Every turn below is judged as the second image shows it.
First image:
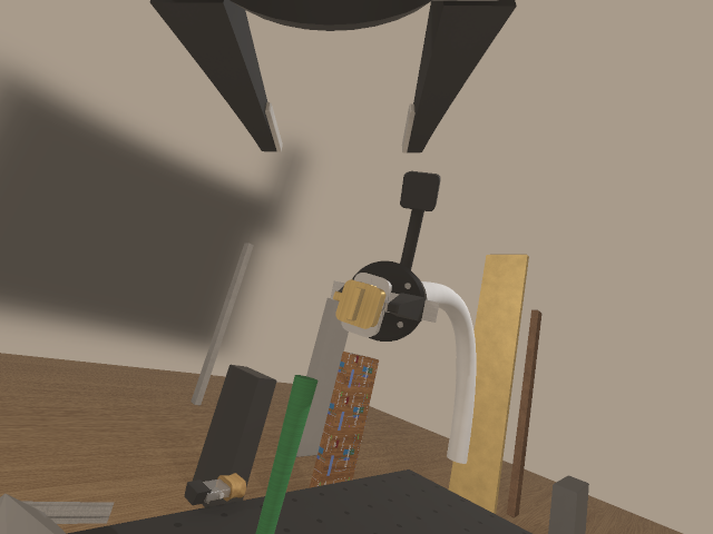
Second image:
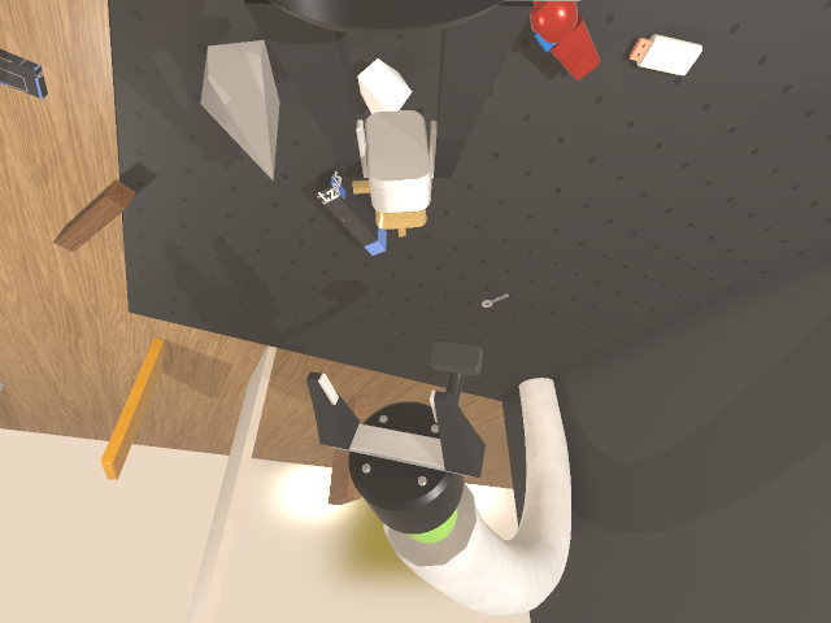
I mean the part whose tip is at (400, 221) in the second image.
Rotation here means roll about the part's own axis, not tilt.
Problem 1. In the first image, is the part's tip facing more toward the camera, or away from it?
toward
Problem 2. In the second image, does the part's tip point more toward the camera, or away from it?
away
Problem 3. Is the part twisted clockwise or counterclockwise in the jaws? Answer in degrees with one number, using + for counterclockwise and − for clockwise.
6
